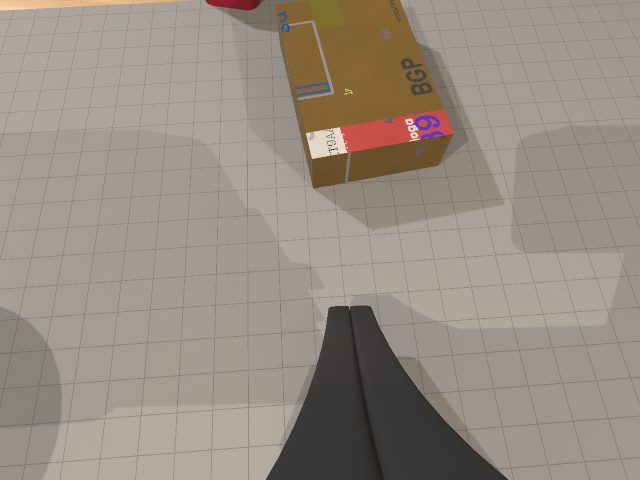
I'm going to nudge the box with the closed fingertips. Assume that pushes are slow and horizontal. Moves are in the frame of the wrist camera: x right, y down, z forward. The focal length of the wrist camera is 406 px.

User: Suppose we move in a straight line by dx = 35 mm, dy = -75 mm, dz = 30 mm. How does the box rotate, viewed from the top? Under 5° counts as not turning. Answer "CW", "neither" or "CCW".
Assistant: CCW

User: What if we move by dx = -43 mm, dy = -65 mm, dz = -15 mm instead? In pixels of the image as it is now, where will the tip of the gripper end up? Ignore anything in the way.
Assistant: [206, 97]
